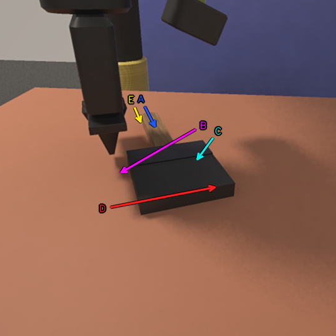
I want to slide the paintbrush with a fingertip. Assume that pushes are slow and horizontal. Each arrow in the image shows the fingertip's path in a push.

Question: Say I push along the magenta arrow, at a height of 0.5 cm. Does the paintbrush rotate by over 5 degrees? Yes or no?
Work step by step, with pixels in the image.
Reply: The push goes from (195, 129) to (121, 172).
In the image, it goes mostly left.
The center of mass is at (169, 158).
The push's line passes above the center of mass.
Pushing left, above the center of mass, turns it counterclockwise.
Answer: Yes
